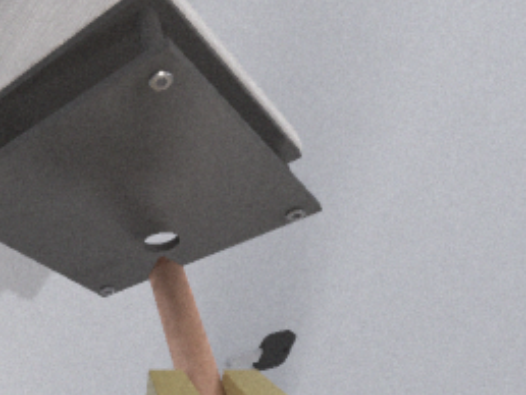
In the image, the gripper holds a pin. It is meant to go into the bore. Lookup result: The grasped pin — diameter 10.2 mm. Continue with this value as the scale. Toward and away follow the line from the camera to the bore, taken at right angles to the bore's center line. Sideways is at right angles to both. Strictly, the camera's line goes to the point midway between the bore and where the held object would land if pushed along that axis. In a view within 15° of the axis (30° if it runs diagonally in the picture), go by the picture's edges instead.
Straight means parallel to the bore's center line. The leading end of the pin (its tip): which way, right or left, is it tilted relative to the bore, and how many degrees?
Left, 4°

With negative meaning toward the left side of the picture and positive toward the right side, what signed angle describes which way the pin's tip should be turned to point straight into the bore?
+4°

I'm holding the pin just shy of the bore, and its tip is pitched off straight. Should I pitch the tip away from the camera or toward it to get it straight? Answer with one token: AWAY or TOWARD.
TOWARD

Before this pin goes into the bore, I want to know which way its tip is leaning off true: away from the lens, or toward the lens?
Away from the lens

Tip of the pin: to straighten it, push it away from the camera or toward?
Toward
